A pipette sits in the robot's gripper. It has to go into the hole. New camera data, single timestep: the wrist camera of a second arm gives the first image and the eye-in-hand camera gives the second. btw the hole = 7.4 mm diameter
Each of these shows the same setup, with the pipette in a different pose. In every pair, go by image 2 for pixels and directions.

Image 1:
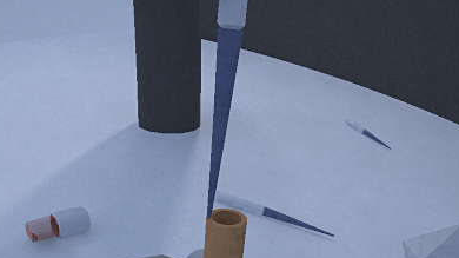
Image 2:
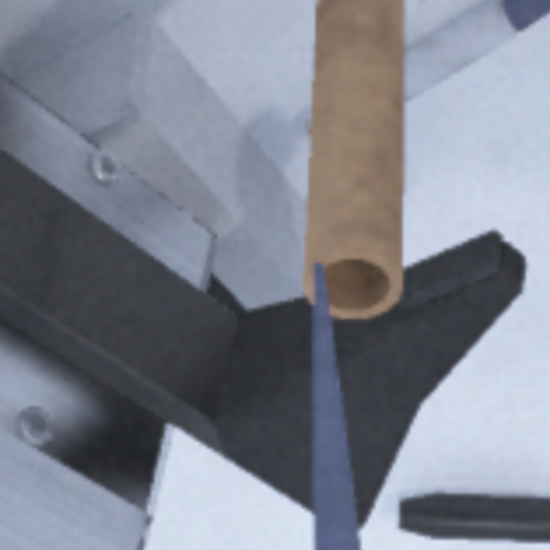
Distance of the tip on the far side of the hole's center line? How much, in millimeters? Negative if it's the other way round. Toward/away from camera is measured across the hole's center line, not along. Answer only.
-3

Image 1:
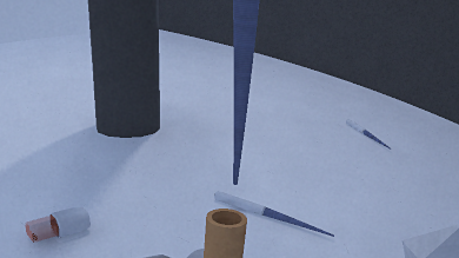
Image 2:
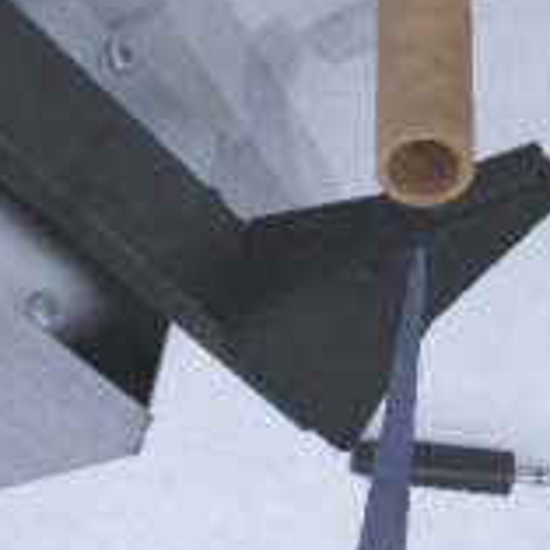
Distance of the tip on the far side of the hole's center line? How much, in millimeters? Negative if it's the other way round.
+2

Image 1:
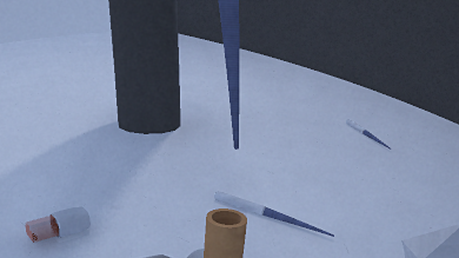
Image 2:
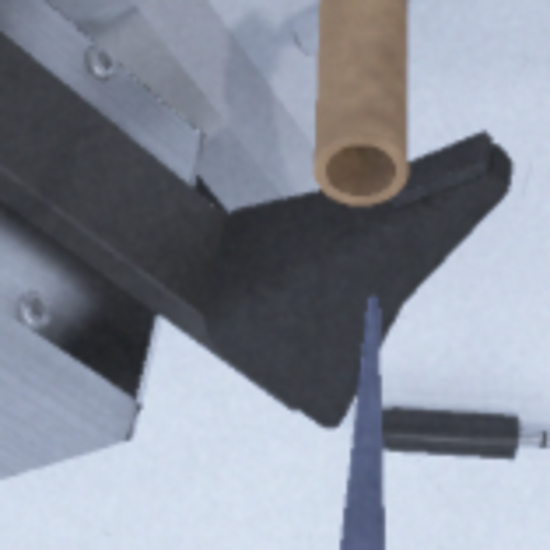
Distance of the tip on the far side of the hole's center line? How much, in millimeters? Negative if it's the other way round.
0

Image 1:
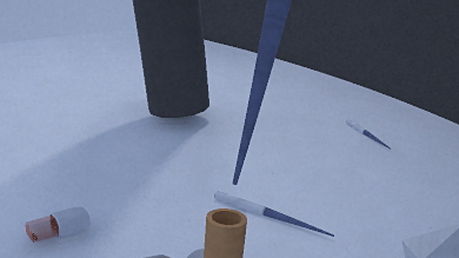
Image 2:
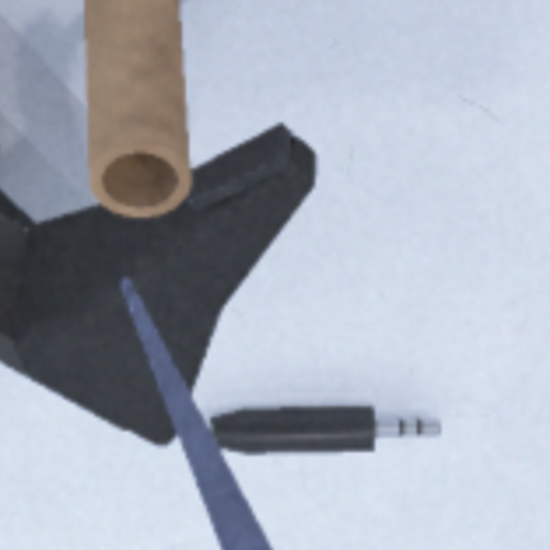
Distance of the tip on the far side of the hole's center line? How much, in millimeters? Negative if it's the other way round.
+3
